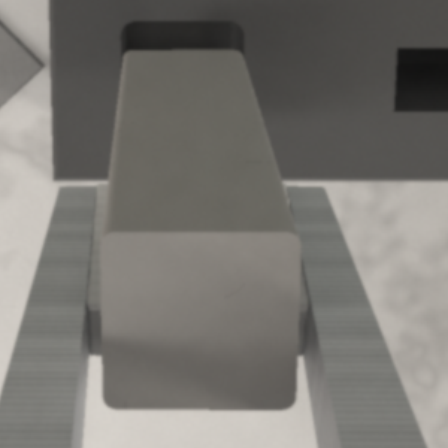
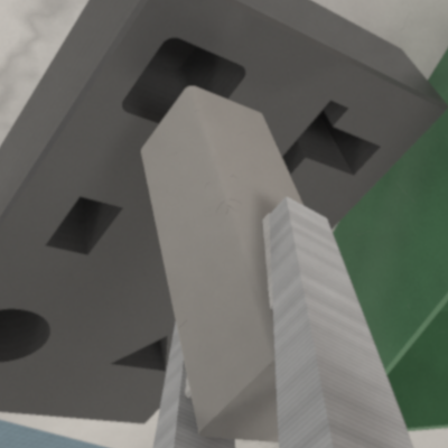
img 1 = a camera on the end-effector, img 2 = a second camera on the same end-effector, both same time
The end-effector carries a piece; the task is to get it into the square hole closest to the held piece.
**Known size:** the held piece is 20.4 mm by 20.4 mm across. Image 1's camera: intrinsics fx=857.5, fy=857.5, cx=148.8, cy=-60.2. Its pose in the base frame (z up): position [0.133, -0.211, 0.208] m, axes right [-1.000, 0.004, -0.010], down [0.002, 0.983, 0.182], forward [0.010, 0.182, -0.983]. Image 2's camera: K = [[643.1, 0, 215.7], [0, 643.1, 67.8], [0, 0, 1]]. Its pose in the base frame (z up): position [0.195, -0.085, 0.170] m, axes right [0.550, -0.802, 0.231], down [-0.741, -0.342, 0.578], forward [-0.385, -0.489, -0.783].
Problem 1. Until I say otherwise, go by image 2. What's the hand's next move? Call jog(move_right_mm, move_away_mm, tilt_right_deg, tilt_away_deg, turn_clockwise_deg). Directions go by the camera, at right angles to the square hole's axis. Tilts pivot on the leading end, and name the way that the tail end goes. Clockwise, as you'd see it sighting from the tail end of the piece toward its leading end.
jog(-0.7, -0.4, 0, 0, 0)
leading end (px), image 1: (183, 107)
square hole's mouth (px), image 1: (182, 79)
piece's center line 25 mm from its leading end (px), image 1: (188, 172)
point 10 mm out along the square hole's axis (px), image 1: (183, 99)
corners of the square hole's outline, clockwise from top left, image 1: (120, 20), (244, 20), (242, 137), (121, 137)
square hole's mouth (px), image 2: (184, 89)
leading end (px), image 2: (202, 133)
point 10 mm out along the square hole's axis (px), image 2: (193, 116)
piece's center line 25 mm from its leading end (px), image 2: (231, 221)
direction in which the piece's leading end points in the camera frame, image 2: [-0.23, -0.58, 0.78]
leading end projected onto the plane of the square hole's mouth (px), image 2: (187, 89)
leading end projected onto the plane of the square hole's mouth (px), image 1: (180, 75)
